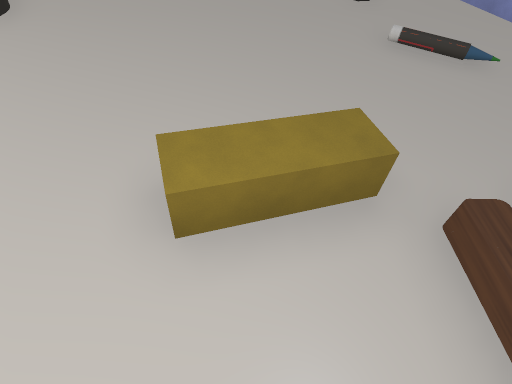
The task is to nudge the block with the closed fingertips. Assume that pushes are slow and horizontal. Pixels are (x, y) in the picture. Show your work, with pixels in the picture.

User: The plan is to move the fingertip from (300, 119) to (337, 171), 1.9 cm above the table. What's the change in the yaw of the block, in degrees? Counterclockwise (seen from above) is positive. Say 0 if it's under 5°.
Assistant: Center of mass: (275, 167)
Looking along the push, its line passes 3.8 cm left of the center of mass.
Pushing on the left turns it clockwise.
Answer: -34
